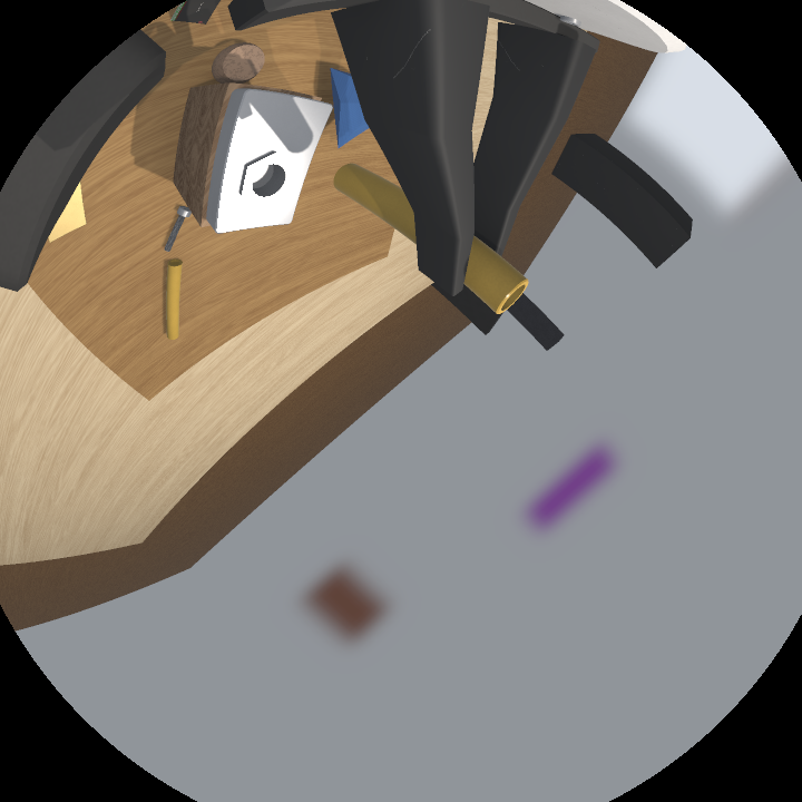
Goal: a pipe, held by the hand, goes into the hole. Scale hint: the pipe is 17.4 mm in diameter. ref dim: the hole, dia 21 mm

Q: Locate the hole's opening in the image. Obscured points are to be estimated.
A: (269, 180)
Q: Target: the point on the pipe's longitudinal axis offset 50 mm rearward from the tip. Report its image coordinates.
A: (412, 217)
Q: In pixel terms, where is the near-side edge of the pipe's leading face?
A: (337, 170)
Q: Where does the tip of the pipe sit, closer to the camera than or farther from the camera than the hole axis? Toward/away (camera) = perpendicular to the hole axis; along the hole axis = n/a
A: farther
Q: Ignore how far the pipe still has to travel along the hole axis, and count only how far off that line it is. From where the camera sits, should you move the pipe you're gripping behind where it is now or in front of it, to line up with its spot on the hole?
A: In front
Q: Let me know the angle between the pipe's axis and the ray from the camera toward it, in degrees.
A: 40°
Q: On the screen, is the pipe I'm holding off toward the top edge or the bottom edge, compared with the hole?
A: top
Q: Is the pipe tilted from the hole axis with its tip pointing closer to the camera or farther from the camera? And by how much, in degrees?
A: farther, 4°
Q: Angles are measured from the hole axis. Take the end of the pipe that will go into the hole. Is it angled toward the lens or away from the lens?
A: Away from the lens
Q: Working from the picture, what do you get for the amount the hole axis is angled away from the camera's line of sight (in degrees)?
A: 32°
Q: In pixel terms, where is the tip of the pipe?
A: (348, 177)
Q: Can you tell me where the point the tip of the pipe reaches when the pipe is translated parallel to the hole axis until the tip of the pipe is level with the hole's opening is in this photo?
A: (313, 159)
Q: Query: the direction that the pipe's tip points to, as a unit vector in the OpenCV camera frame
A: [-0.64, -0.74, 0.20]
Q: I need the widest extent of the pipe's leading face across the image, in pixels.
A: 32 px
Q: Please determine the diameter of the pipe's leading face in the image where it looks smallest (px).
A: 24 px
